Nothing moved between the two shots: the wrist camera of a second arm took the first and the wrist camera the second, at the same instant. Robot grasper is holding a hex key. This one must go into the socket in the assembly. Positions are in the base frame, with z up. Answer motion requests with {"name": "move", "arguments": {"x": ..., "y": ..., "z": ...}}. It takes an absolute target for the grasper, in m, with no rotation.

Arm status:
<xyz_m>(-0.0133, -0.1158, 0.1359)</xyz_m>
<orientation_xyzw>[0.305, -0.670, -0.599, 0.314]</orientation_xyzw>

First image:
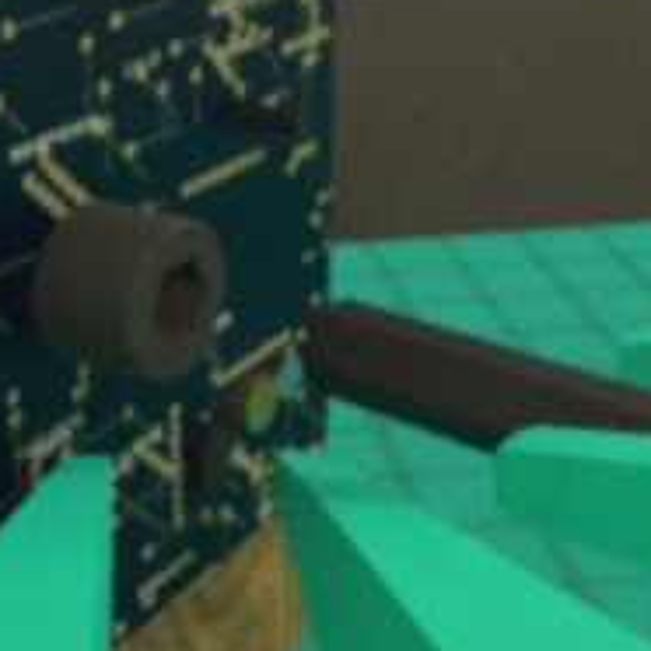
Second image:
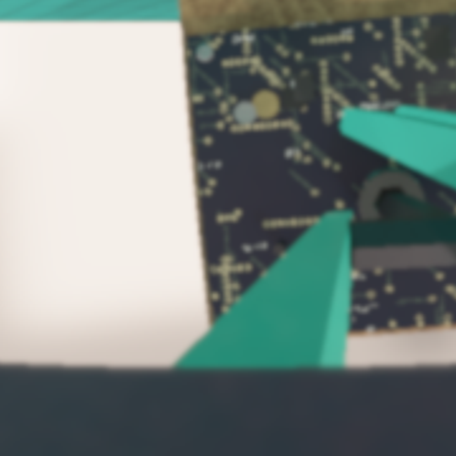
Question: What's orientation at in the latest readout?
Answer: [0.305, -0.670, -0.599, 0.314]
